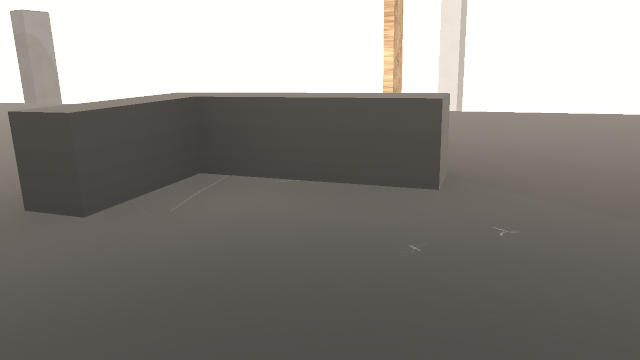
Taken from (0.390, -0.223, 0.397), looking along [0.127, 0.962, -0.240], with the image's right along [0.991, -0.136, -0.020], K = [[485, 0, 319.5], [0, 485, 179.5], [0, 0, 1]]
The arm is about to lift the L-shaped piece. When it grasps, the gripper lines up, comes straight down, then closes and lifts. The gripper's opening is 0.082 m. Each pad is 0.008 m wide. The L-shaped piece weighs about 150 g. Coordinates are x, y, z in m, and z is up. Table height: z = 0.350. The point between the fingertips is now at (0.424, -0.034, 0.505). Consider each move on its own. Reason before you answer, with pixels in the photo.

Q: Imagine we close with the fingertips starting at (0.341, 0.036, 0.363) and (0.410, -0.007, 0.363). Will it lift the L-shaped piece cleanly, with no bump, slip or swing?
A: Open fingertips: (160, 130) and (301, 138)
Their height above the table: 0.013 m
Way in: a finger hits the L-shaped piece at (303, 94).
Answer: No.

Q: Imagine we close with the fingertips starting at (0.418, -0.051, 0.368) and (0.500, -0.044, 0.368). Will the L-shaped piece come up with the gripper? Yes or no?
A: Open fingertips: (334, 141) and (533, 130)
Their height above the table: 0.018 m
Way in: clear.
The fingers overlap it by 0.015 m from their tips.
They meet a corner or a slope.
That's too steep for friction to hold.
Answer: No

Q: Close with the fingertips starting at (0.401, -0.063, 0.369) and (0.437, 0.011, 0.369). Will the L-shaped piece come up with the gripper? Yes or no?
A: Open fingertips: (289, 145) and (351, 117)
Their height above the table: 0.019 m
Way in: clear.
The fingers overlap it by 0.014 m from their tips.
Width at the pads: 0.025 m
Once gripped, the pads press on it head-on.
Weight: about 150 g
Center of mass: (237, 138), 0.037 m horizontally from the middle of where it's gripped
The pads can hold that.
Answer: Yes

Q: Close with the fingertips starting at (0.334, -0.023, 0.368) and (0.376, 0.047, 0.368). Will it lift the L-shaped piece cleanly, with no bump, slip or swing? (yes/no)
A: Open fingertips: (112, 139) and (227, 116)
Their height above the table: 0.018 m
Way in: a finger hits the L-shaped piece at (95, 101).
Answer: no
